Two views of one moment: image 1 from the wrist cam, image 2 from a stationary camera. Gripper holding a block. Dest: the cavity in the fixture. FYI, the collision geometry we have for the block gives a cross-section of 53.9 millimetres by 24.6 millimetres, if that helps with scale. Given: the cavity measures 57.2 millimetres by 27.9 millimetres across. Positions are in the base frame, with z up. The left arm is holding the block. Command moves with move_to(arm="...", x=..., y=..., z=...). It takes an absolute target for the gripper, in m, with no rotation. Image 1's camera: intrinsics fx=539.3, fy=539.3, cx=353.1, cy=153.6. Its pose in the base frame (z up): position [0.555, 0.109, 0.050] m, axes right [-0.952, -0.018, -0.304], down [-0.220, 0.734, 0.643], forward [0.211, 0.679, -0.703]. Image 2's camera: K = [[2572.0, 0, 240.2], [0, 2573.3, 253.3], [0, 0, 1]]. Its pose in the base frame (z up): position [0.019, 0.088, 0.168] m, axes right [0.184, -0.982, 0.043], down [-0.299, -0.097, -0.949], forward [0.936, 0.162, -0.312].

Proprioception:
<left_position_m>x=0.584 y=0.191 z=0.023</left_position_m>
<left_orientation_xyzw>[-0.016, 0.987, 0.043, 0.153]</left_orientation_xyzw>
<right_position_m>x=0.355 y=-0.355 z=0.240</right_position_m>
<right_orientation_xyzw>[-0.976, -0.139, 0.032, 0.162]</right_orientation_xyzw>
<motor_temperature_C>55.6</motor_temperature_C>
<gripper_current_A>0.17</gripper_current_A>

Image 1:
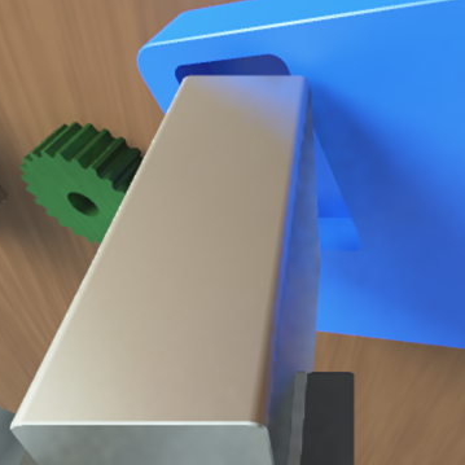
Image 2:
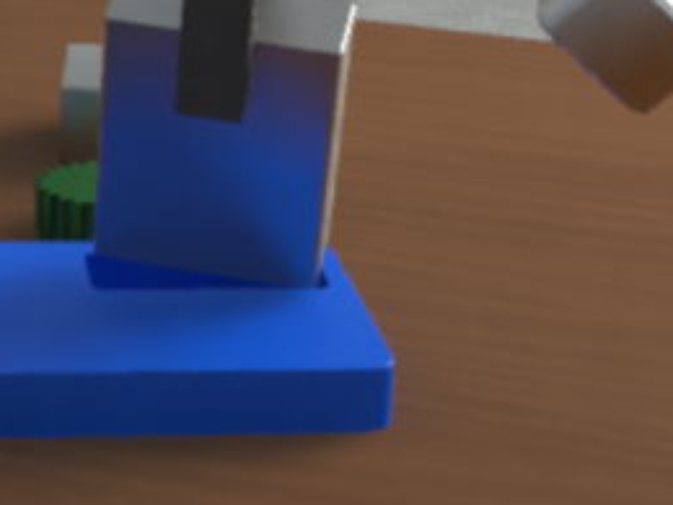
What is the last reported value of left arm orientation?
[-0.016, 0.987, 0.043, 0.153]
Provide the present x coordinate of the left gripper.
0.584 m
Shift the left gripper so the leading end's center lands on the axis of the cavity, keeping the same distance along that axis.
move_to(arm="left", x=0.584, y=0.192, z=0.023)
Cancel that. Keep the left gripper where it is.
move_to(arm="left", x=0.584, y=0.191, z=0.023)
